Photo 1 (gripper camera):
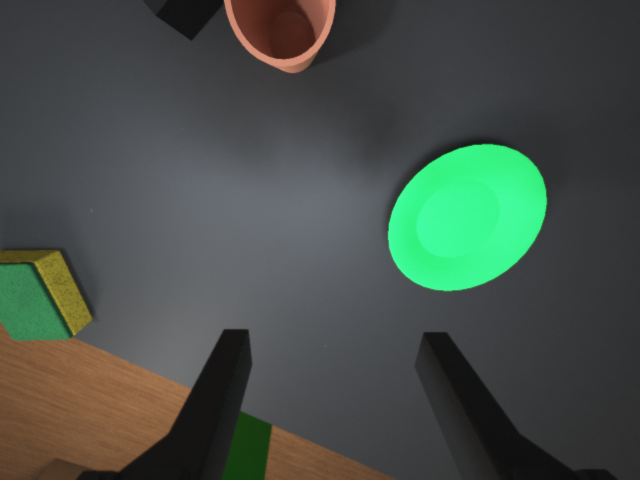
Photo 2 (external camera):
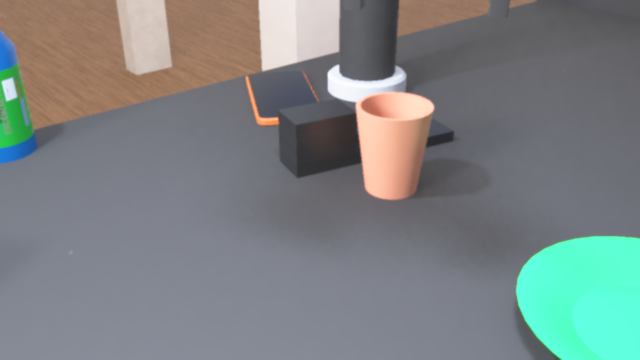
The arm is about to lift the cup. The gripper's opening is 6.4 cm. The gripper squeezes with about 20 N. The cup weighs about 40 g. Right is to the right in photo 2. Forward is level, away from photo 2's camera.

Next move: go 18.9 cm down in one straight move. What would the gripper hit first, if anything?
The table
